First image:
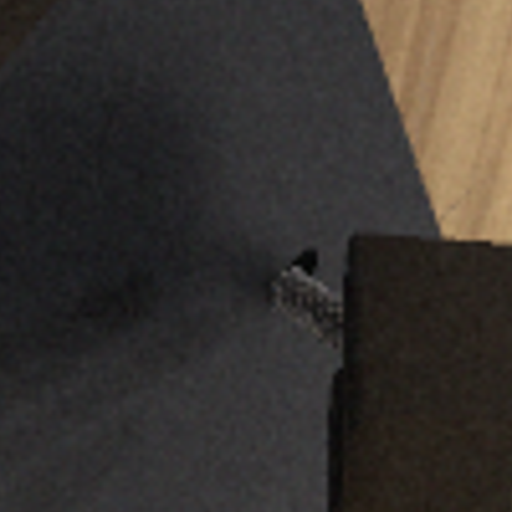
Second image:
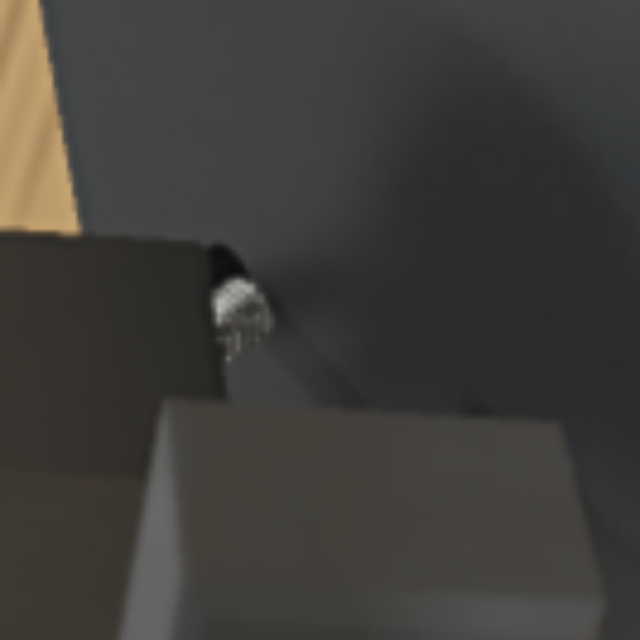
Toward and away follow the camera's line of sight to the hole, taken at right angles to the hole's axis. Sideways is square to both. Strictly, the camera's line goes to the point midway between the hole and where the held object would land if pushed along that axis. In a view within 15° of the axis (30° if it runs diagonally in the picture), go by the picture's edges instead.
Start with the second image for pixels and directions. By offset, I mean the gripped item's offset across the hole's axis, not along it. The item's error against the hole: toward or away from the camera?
Toward
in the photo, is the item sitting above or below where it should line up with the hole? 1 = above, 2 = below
2
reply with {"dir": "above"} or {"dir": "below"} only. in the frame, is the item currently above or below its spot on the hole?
{"dir": "below"}
